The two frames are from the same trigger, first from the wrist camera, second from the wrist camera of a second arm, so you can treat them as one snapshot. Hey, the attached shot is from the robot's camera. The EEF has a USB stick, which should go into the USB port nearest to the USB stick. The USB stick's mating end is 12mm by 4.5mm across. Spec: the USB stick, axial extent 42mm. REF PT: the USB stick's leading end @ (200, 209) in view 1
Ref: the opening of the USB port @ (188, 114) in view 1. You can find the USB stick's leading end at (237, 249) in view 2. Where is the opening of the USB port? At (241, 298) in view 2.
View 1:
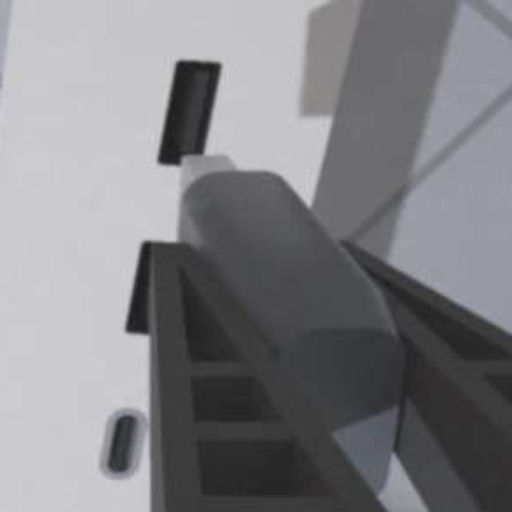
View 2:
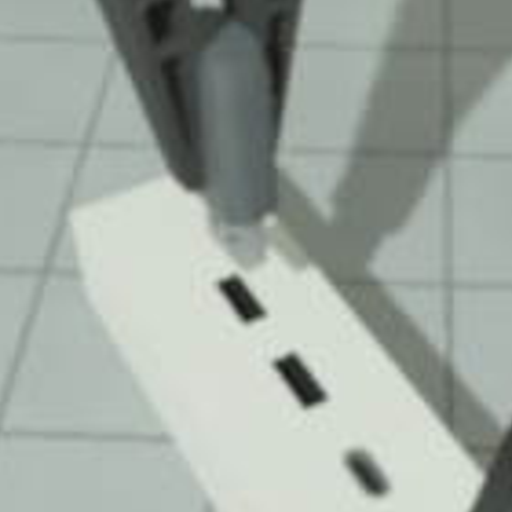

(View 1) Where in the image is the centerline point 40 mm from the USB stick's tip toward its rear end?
(324, 406)

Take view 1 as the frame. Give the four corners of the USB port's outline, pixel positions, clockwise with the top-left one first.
(176, 59), (223, 61), (201, 168), (155, 165)

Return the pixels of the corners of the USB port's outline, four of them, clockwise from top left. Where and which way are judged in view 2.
(212, 282), (238, 272), (269, 315), (244, 326)

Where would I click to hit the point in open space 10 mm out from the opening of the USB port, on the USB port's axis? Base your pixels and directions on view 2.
(237, 258)

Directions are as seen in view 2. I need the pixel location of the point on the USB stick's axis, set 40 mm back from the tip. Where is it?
(215, 46)

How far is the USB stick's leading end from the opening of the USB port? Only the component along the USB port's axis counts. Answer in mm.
17.0 mm

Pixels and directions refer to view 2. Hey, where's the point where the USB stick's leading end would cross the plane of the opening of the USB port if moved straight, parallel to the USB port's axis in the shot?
(244, 318)

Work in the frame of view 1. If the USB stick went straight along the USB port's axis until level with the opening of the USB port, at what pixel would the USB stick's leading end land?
(166, 152)

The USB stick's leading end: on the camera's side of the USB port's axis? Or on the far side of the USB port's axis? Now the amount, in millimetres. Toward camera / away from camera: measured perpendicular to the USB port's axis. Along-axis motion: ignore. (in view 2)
Camera's side, 4.9 mm

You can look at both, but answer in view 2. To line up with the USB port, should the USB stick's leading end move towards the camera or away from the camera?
Away

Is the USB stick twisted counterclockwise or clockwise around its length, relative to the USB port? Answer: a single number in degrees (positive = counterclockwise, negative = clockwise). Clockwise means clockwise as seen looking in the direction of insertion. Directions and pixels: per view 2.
6

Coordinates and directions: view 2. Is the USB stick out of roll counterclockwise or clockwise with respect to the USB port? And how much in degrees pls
Counterclockwise, 6 degrees

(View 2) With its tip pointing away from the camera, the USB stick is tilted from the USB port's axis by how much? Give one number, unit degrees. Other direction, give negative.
-1

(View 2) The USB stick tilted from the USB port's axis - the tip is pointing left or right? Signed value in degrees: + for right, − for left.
1
